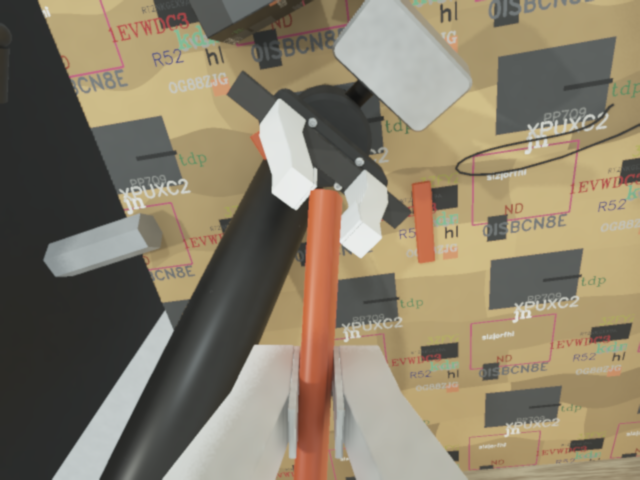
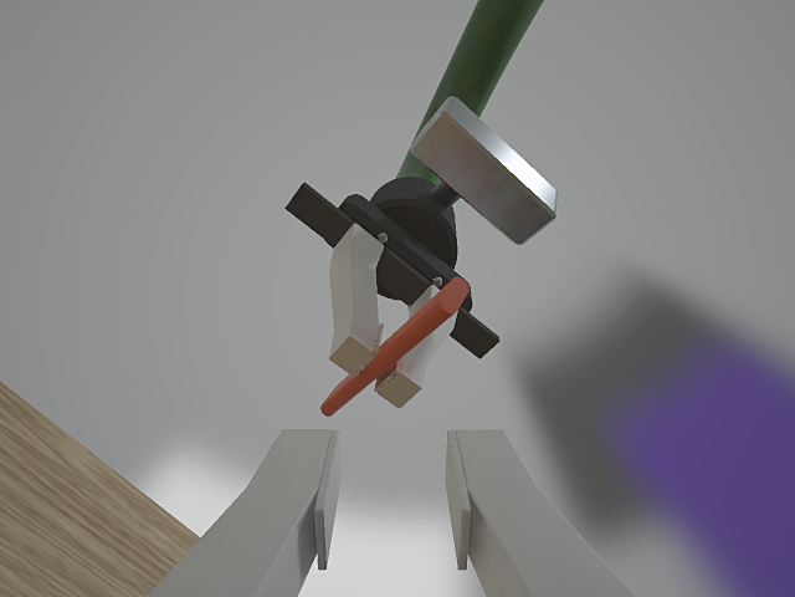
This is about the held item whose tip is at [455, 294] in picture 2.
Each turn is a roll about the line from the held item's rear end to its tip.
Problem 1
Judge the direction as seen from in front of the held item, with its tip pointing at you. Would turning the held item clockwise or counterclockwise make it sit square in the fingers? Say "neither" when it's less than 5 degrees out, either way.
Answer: Counterclockwise
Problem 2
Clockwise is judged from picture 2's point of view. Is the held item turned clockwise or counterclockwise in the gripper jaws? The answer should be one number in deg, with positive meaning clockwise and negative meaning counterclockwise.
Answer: +10
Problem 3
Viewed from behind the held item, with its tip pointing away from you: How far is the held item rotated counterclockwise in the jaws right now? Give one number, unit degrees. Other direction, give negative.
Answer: +10
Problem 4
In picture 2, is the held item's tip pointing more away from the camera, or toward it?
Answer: Toward
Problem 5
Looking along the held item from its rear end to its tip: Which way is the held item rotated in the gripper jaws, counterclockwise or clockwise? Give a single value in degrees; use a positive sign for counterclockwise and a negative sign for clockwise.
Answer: +10
